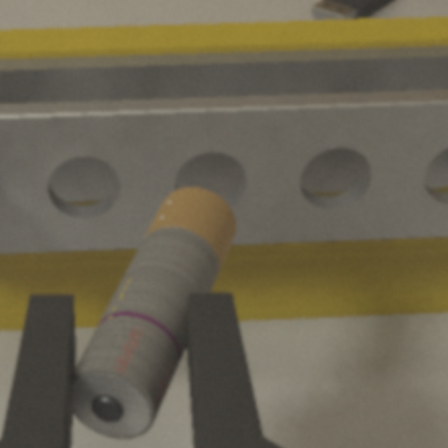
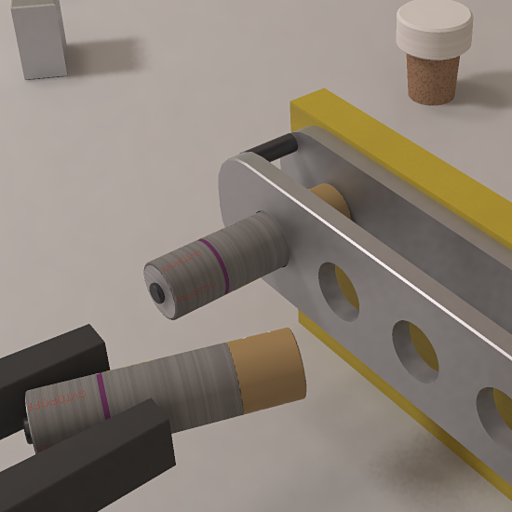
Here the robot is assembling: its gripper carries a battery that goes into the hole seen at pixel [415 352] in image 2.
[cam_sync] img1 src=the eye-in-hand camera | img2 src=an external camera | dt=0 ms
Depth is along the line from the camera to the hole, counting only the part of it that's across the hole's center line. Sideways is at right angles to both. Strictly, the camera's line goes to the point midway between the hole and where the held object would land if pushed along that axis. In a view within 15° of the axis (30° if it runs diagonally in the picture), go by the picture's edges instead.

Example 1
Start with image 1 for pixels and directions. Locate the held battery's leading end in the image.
(198, 219)
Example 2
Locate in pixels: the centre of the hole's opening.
(210, 183)
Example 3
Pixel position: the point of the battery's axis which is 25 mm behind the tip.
(158, 304)
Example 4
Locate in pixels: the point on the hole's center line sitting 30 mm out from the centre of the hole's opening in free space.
(228, 271)
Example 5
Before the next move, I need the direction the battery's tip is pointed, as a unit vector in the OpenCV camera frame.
[0.31, -0.61, 0.73]
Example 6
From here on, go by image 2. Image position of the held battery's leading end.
(297, 362)
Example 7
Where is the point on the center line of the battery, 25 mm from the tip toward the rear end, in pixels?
(169, 394)
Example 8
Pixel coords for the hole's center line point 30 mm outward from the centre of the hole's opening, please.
(301, 420)
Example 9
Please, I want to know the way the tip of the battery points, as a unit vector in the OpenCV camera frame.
[0.94, -0.20, 0.29]
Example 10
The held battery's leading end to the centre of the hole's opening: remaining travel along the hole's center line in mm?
26 mm
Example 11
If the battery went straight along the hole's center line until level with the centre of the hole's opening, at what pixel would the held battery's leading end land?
(398, 305)
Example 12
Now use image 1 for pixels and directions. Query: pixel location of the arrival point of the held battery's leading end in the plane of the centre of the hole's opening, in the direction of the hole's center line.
(185, 144)
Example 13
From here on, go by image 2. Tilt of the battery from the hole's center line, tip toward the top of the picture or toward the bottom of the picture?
down
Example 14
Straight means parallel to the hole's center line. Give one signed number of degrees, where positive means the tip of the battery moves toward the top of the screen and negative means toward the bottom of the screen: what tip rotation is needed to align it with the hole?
15
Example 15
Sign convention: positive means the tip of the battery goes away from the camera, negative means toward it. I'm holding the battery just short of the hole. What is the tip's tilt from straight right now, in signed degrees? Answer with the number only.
-15
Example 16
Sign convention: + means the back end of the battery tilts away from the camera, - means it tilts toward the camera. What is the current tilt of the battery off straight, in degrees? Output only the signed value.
+15
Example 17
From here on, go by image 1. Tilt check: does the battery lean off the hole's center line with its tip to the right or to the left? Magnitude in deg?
right, 21°
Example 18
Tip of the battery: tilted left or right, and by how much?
Right by 21°
